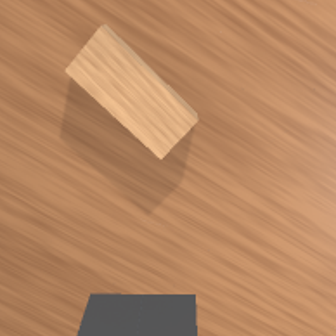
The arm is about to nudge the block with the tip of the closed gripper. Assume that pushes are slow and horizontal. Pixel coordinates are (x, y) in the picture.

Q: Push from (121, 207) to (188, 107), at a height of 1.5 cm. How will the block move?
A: It slides, and turns counterclockwise by about 45° (seen from above).

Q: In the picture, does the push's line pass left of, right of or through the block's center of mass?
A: Right of it

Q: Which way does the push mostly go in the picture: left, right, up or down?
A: up
